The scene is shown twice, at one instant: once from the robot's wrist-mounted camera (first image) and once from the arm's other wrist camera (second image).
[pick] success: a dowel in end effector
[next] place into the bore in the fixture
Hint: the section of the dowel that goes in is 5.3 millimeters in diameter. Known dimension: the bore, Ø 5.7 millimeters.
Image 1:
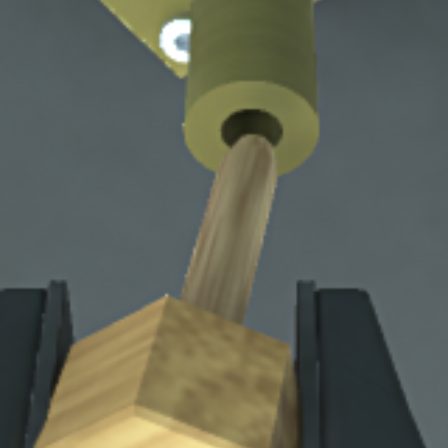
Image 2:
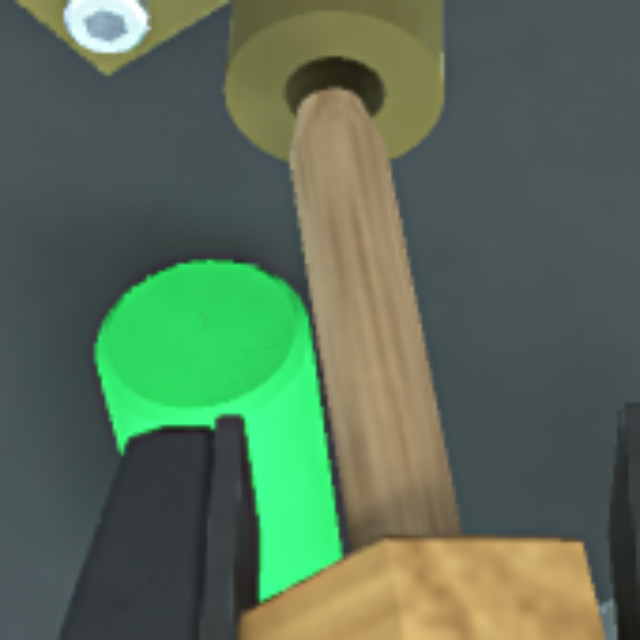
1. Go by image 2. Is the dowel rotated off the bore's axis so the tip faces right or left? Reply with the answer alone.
Left

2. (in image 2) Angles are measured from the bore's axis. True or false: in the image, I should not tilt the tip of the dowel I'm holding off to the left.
True

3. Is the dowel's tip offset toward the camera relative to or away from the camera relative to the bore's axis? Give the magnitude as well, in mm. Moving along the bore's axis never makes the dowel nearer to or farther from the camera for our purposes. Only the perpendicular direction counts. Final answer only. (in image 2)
1 mm toward

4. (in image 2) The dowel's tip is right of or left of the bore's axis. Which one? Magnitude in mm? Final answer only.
0 mm

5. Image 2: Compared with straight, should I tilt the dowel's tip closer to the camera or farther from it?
Farther from the camera.

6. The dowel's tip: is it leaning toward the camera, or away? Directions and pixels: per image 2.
toward
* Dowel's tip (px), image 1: (253, 150)
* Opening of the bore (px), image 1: (251, 131)
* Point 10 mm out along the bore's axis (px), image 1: (251, 210)
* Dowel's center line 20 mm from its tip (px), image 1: (215, 295)
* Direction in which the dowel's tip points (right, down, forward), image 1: [0.15, -0.54, 0.82]
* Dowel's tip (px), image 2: (329, 109)
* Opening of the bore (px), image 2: (334, 93)
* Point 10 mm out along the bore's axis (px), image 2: (331, 224)
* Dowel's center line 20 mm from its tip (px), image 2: (385, 421)
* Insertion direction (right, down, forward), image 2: [-0.03, -0.70, 0.71]
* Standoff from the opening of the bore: 2 mm
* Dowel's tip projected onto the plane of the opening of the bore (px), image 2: (330, 86)
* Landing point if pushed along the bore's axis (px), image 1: (253, 136)

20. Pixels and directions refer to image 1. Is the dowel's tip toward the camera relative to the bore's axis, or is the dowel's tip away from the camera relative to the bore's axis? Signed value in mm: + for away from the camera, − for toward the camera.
1
